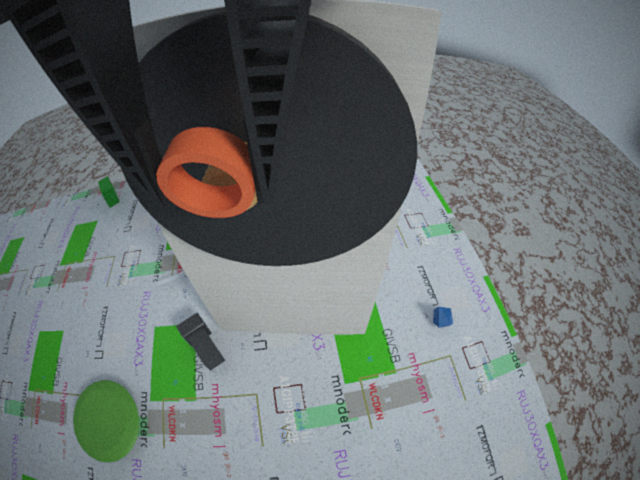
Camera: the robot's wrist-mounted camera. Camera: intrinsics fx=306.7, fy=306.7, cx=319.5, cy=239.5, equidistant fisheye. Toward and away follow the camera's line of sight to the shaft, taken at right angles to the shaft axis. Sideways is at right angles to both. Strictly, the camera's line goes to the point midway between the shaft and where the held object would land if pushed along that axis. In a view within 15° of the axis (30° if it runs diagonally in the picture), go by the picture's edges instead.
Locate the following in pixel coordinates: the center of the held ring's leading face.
(212, 163)

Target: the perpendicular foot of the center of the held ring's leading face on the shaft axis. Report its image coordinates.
(225, 202)

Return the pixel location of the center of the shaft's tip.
(228, 193)

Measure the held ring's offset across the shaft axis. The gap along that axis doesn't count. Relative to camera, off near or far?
Near

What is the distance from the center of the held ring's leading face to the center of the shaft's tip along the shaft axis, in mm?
4.9

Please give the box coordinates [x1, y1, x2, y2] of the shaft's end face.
[205, 174, 253, 211]

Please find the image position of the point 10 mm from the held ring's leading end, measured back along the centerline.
(204, 187)

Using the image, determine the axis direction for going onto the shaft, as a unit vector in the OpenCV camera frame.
[0.01, -0.76, 0.64]

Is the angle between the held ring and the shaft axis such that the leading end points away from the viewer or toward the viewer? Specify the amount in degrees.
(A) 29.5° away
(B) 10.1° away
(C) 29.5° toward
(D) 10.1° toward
D

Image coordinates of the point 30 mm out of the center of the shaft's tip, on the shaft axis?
(208, 259)

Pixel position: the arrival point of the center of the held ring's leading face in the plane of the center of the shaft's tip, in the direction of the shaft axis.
(216, 154)

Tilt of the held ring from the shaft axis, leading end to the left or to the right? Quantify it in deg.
3.4° left

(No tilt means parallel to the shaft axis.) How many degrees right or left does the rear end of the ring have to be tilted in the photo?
3.4° left.

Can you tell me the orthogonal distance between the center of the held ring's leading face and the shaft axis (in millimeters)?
17.5
